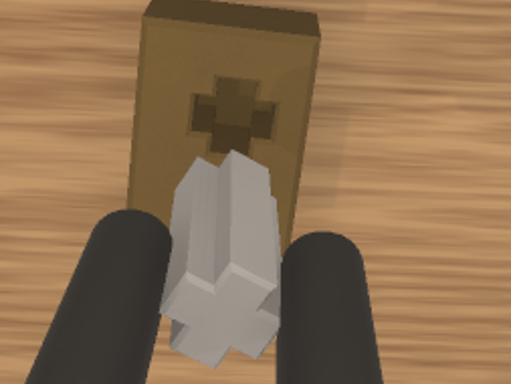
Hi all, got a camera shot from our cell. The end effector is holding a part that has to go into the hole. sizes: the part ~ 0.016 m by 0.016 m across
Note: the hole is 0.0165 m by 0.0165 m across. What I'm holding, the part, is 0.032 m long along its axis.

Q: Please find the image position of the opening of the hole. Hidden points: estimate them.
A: (233, 119)
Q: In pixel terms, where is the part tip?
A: (226, 191)
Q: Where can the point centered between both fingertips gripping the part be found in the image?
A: (226, 264)
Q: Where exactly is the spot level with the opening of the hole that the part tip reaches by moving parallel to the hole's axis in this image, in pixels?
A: (232, 135)
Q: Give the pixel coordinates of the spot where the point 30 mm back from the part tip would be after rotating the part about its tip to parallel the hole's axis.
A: (212, 304)
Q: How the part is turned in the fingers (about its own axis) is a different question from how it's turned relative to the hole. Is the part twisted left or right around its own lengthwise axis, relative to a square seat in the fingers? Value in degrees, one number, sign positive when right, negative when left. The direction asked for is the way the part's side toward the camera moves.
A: +26
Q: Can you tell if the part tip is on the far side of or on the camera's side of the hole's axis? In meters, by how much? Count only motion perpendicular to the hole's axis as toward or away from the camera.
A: Far side, 0.004 m
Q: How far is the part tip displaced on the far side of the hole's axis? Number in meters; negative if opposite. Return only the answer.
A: +0.004
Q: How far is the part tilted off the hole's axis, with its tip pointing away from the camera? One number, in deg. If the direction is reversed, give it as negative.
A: -1
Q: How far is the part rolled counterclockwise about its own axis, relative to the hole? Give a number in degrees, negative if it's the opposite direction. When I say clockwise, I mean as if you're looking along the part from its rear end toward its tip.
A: -26
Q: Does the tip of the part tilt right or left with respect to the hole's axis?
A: Left
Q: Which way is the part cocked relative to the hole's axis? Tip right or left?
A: Left
